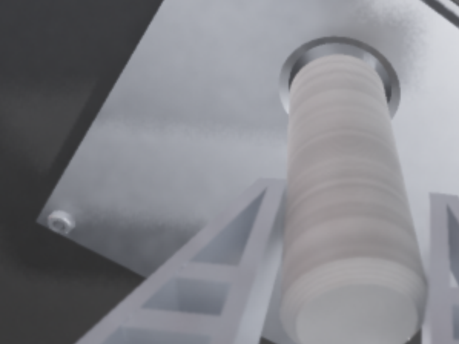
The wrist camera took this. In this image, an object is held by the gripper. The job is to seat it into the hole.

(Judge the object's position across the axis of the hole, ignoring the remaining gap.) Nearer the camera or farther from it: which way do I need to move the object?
Farther from it.
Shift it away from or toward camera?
Away
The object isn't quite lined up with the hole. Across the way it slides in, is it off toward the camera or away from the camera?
toward
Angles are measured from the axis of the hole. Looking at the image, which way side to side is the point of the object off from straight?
Left
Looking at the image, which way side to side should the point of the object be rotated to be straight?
Right
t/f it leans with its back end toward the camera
true
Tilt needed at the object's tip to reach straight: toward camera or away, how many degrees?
Toward, 3°
